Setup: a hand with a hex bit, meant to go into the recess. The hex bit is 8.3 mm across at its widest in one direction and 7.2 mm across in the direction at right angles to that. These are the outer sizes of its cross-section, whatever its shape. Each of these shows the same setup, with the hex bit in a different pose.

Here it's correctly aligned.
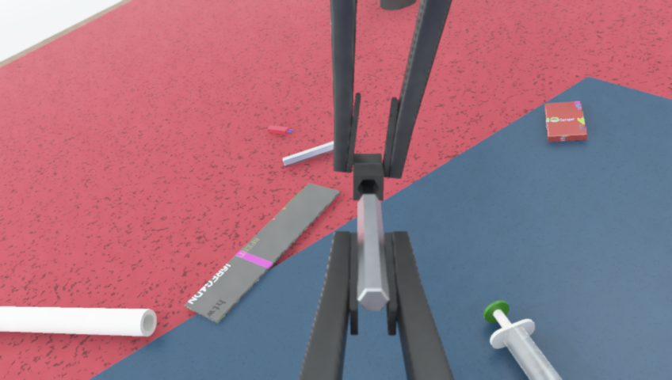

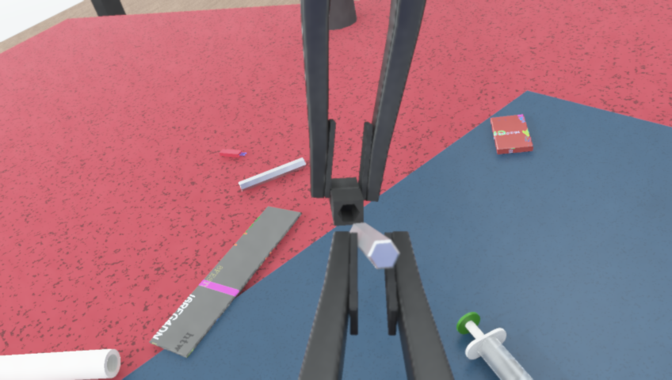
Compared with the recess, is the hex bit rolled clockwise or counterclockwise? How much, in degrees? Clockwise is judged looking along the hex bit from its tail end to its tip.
Counterclockwise, 1°

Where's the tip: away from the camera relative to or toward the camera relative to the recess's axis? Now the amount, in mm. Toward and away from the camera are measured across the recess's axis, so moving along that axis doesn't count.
Away, 2.7 mm

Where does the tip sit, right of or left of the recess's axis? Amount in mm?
Right, 2.1 mm

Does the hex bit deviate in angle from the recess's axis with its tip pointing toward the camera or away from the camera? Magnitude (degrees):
Away, 22°
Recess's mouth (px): (348, 213)
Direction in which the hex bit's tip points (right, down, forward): [-0.06, -0.02, 1.00]

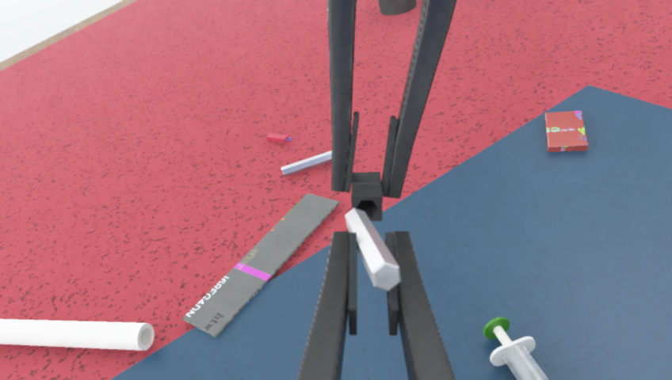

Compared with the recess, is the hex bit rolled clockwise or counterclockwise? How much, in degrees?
Clockwise, 23°

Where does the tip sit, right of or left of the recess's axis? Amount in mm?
Left, 4.2 mm

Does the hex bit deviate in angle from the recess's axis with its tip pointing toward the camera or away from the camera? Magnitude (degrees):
Away, 13°
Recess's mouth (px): (366, 209)
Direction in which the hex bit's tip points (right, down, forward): [-0.11, -0.22, 0.97]

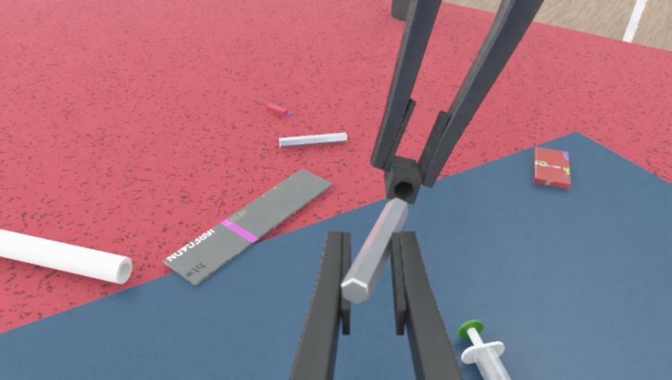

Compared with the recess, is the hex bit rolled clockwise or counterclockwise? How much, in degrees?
Clockwise, 7°

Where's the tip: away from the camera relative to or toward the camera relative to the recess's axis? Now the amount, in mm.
Toward, 3.9 mm

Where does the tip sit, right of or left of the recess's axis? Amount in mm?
Left, 3.2 mm

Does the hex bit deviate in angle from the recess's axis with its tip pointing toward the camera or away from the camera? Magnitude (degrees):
Away, 6°
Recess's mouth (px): (403, 190)
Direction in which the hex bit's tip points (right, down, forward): [0.30, -0.36, 0.88]

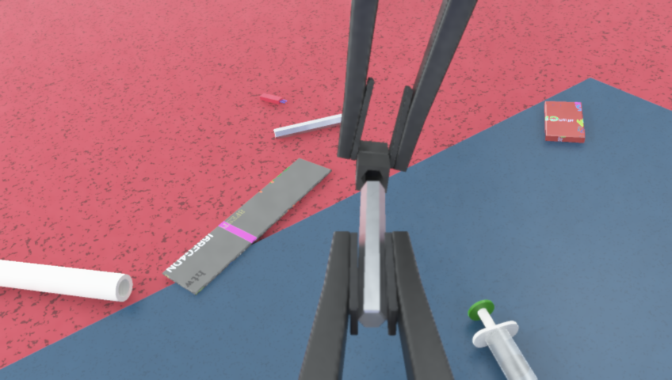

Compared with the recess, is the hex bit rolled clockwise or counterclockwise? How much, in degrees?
Counterclockwise, 6°

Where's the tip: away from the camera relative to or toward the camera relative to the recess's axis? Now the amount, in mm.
0.0 mm

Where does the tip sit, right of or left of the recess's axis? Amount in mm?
0.0 mm

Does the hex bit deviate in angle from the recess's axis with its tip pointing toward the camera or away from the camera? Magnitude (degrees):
Toward, 10°
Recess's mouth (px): (372, 179)
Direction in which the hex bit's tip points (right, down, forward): [0.06, -0.62, 0.78]

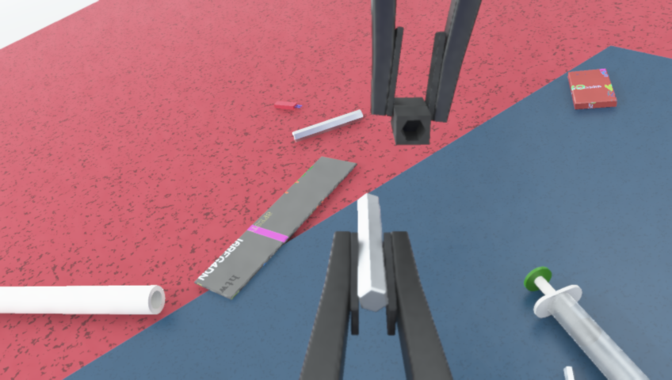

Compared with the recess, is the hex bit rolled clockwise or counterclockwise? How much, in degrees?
Clockwise, 19°

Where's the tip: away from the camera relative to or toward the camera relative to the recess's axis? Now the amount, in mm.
Away, 22.8 mm

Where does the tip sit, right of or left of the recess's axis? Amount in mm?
Left, 19.5 mm
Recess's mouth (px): (413, 130)
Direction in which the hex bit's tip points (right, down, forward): [0.04, -0.43, 0.90]

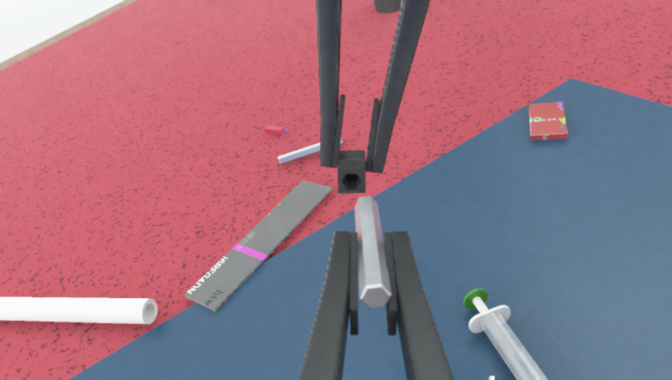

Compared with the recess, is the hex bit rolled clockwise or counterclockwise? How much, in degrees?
Counterclockwise, 7°

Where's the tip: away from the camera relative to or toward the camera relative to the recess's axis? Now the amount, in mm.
Toward, 4.3 mm

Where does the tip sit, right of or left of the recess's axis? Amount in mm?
Right, 5.4 mm

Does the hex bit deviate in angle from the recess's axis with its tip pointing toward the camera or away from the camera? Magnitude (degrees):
Away, 2°
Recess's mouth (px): (351, 181)
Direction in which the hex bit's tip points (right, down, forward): [0.01, -0.40, 0.92]

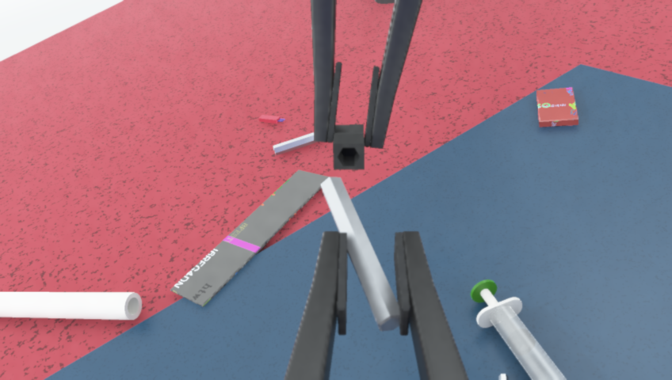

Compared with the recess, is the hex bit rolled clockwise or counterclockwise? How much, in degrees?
Clockwise, 19°

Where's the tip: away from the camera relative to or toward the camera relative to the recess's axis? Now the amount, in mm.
Away, 3.5 mm

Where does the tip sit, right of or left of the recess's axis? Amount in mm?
Left, 5.5 mm

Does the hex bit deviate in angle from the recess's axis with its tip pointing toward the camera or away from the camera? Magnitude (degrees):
Toward, 20°
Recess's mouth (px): (348, 156)
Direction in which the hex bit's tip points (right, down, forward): [-0.30, -0.69, 0.66]
